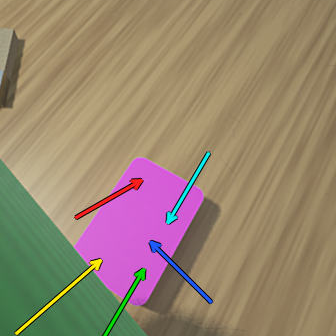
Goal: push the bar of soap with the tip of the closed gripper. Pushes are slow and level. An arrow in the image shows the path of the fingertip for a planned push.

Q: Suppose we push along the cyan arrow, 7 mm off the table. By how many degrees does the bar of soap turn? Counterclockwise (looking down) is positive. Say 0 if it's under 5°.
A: -9
